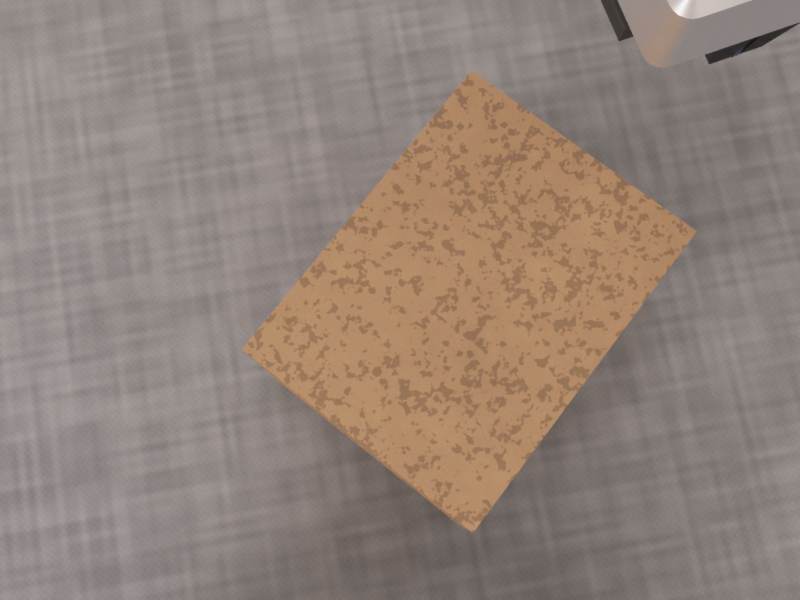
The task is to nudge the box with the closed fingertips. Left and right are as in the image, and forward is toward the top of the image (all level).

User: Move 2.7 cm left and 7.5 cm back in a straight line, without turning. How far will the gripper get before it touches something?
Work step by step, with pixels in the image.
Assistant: Path of the gripper's tip: (730, 47) to (654, 289)
Height above the table: 4.5 cm to 4.5 cm
After 5.0 cm, a finger hits the box at (663, 209).
Answer: About 5.0 cm
